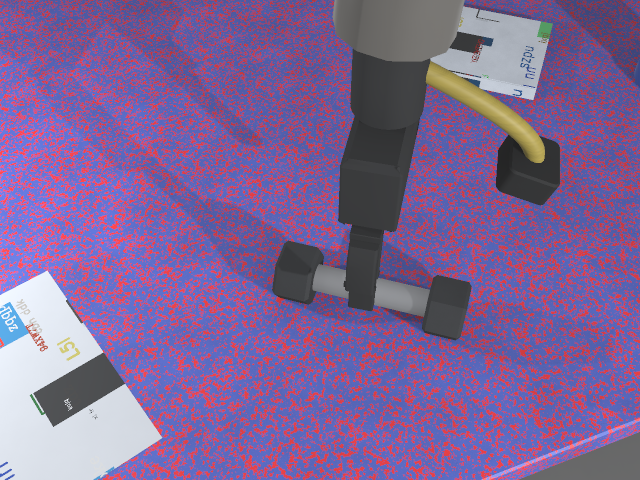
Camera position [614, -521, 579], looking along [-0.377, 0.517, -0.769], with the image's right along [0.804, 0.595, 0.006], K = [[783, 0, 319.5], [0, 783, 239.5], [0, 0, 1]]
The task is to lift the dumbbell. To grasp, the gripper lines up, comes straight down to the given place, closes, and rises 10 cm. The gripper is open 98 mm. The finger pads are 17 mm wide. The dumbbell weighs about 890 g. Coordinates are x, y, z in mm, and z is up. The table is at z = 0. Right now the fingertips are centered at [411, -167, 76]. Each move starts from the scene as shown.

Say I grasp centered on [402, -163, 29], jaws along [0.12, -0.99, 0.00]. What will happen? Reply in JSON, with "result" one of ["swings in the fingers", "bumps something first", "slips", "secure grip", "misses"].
{"result": "slips"}

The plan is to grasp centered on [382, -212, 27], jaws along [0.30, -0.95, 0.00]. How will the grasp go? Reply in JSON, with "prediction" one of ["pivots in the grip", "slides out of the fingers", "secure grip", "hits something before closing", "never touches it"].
{"prediction": "hits something before closing"}

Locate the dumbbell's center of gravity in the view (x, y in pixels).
[371, 290]
